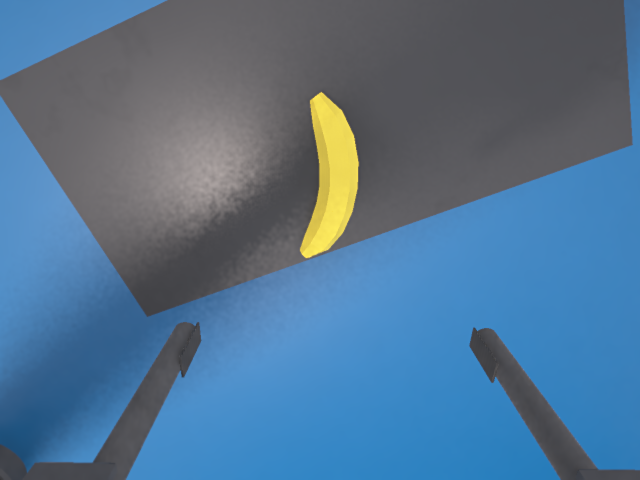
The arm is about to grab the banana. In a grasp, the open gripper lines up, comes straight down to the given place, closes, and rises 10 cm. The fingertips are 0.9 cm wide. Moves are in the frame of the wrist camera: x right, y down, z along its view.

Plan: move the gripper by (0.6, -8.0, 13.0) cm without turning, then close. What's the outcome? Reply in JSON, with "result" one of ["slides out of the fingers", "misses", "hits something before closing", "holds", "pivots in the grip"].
{"result": "holds"}
